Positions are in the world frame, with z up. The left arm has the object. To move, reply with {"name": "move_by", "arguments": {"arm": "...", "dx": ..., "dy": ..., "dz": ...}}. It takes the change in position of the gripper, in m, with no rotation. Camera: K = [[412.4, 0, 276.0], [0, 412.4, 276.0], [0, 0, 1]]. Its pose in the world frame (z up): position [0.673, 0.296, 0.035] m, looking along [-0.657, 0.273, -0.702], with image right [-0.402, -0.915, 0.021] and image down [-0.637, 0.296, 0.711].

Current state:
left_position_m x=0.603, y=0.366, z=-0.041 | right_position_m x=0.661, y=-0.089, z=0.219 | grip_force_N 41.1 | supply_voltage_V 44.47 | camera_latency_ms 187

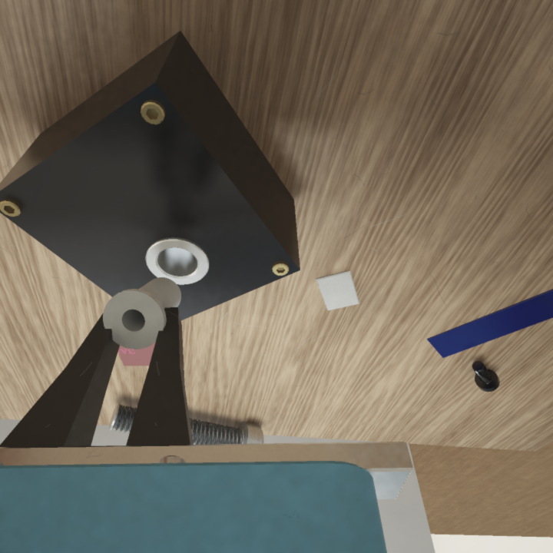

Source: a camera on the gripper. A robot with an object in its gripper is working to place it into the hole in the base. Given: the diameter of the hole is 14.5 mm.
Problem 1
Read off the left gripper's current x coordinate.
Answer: 0.603 m
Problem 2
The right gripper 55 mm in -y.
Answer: {"name": "move_by", "arguments": {"arm": "right", "dx": 0.000, "dy": -0.055, "dz": 0.000}}
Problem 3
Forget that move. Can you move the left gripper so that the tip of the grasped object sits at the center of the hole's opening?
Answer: {"name": "move_by", "arguments": {"arm": "left", "dx": -0.004, "dy": 0.000, "dz": -0.019}}
